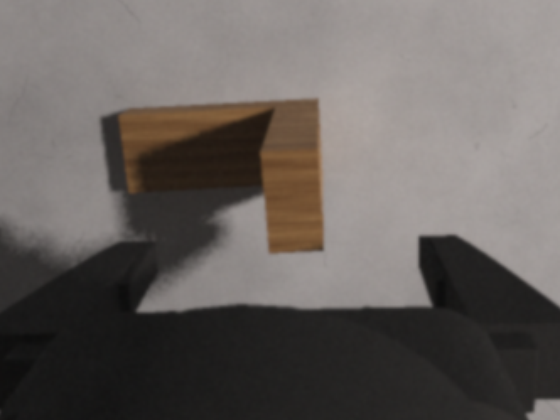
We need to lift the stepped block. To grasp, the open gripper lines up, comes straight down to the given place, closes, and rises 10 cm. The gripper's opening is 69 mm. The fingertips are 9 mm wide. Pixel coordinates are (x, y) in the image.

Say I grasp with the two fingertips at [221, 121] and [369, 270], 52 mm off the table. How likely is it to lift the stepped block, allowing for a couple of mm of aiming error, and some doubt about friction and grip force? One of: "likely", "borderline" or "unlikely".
borderline
